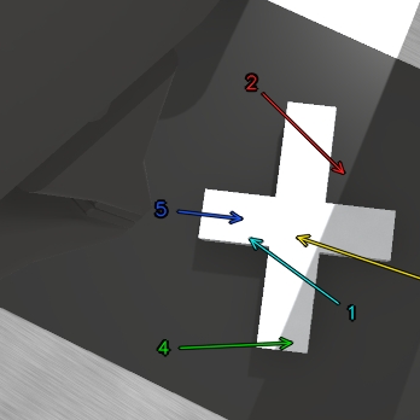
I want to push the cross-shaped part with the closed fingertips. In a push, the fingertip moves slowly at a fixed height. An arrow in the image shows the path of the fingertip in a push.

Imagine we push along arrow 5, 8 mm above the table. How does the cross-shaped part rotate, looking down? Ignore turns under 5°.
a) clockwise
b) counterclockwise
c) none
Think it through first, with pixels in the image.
The push goes from [178, 211] to [240, 218].
In the image, it goes mostly right.
The center of mass is at [297, 226].
The push's line passes through the center of mass.
Pushing right, through the center of mass, slides it with almost no turn.
Answer: c
